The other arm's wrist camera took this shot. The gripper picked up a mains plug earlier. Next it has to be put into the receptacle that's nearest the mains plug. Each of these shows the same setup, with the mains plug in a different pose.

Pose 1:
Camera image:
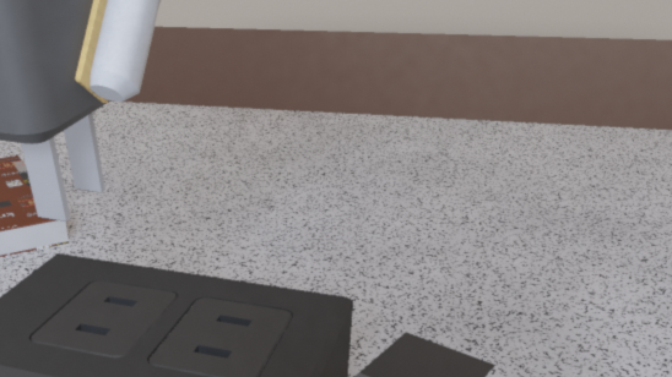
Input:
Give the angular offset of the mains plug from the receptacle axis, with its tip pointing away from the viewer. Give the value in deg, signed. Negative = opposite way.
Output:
4
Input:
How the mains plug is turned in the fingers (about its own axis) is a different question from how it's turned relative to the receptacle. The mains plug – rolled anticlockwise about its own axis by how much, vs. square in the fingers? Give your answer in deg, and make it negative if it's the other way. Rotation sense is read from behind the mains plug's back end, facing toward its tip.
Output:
0
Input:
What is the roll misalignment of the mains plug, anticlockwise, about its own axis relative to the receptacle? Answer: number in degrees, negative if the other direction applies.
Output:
-3
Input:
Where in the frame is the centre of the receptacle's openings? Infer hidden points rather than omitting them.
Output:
(107, 315)

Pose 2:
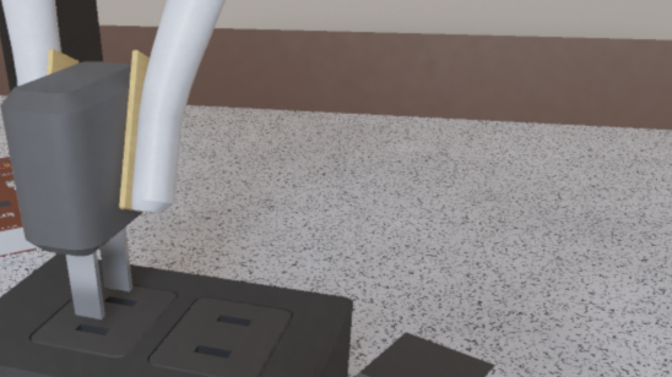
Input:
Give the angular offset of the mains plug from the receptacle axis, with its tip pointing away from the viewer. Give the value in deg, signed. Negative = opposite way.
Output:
0
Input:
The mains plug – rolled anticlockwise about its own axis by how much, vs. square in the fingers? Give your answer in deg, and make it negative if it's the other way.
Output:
0
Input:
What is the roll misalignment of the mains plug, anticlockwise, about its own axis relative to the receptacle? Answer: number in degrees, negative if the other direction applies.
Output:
0
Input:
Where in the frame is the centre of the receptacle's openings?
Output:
(107, 315)

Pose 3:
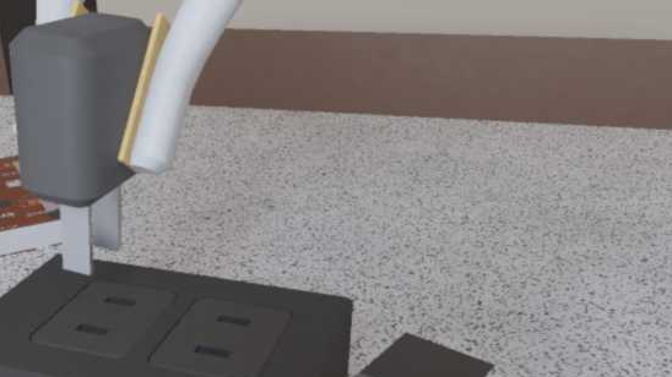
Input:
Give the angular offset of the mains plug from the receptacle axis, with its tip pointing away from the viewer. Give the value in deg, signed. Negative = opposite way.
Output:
2
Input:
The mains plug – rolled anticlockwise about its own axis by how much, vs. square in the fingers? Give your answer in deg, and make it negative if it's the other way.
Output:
0
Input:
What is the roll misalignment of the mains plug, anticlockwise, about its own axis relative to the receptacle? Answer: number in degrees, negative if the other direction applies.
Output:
1
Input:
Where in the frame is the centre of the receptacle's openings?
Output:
(107, 315)

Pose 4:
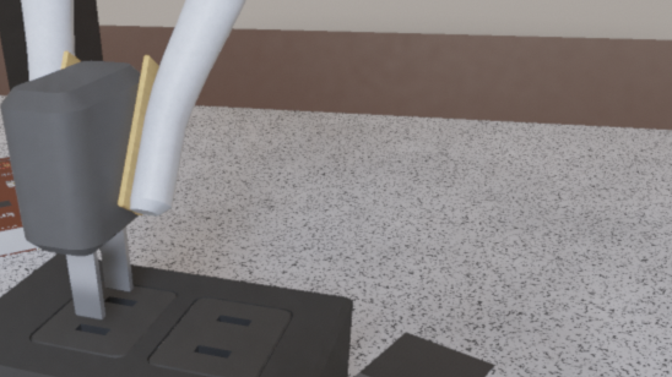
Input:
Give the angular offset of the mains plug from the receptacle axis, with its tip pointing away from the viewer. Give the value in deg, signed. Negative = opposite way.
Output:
0
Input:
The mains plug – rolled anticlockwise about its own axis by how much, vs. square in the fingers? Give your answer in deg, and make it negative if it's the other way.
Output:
0
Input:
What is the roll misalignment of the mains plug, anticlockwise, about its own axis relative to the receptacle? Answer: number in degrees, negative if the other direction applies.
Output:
0
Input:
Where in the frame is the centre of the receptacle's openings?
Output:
(107, 315)

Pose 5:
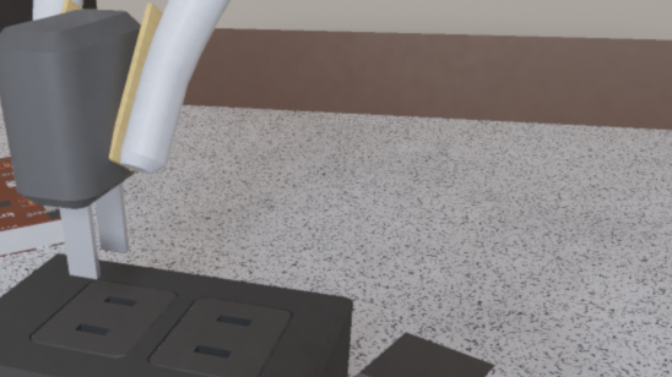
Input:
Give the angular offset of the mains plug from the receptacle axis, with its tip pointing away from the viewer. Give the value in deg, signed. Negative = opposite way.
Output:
0
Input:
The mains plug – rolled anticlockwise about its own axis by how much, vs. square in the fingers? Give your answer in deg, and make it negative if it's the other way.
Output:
10
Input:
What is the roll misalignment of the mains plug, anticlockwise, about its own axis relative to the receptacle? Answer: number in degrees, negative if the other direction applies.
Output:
0
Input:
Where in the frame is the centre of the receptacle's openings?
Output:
(107, 315)

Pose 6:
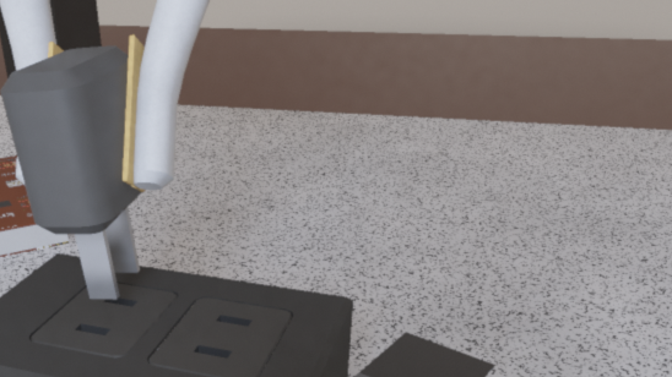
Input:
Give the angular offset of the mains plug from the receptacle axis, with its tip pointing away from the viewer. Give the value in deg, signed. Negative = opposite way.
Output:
-3
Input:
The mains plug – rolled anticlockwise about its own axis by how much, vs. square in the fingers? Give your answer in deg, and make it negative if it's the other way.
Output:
0
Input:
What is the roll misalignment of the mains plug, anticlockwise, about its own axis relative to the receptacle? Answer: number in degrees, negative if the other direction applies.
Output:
6
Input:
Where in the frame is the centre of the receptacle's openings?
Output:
(107, 315)

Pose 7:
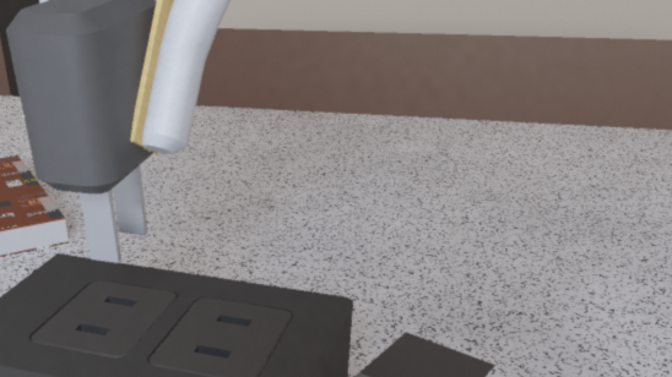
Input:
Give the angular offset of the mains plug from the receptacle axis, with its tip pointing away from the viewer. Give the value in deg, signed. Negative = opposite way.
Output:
2
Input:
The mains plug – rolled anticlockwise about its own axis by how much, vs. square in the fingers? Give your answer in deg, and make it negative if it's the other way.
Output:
7
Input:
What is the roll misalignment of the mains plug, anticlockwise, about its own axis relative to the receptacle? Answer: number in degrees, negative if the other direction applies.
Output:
1
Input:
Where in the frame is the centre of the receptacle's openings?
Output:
(107, 315)
